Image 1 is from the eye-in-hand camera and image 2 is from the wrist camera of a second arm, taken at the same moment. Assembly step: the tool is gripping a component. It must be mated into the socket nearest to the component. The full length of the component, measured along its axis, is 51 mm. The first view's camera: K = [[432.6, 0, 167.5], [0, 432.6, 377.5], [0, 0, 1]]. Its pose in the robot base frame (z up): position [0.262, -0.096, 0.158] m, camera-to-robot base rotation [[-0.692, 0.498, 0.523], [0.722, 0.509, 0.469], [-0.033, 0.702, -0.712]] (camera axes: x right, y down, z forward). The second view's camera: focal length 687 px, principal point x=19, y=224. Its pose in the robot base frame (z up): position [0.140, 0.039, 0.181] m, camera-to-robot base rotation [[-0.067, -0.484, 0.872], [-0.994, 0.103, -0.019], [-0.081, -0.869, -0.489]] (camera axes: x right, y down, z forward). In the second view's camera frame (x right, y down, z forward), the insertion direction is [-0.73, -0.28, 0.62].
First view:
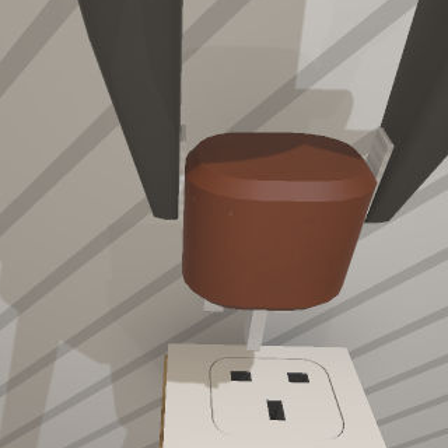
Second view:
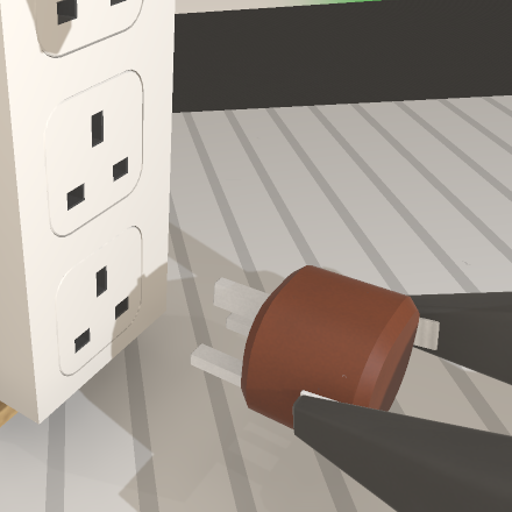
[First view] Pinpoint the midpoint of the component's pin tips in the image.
x=249, y=327

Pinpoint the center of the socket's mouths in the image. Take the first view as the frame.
x=272, y=394

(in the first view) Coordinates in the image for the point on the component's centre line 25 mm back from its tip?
x=261, y=254

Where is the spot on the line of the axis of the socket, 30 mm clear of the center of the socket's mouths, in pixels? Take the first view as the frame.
x=289, y=331

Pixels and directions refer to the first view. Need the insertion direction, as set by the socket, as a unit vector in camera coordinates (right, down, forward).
[0.00, 0.71, 0.70]

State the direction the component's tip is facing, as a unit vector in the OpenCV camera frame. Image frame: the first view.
[0.00, 0.71, 0.70]

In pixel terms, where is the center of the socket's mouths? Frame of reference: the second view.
x=102, y=300

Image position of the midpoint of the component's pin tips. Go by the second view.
x=214, y=310

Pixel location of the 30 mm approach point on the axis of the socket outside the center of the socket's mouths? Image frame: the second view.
x=183, y=335

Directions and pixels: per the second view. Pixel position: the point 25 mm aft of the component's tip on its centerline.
x=294, y=341

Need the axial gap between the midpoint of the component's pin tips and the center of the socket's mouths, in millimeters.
33

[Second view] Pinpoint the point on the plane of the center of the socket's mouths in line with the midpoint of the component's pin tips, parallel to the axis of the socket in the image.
x=126, y=275

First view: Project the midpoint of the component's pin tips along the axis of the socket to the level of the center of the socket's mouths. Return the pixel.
x=237, y=398

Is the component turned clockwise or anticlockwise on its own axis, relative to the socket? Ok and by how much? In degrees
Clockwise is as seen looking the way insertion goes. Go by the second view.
0 deg

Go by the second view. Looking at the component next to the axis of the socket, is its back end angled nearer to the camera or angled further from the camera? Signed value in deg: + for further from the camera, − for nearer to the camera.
0

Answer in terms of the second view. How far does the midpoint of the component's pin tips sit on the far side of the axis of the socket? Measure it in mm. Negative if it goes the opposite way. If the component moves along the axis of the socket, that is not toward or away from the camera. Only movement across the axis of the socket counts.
9

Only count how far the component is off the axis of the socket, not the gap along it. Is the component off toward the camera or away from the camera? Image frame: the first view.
toward the camera

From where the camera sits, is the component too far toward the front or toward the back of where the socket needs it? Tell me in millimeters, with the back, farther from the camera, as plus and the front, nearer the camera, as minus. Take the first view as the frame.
-6 mm
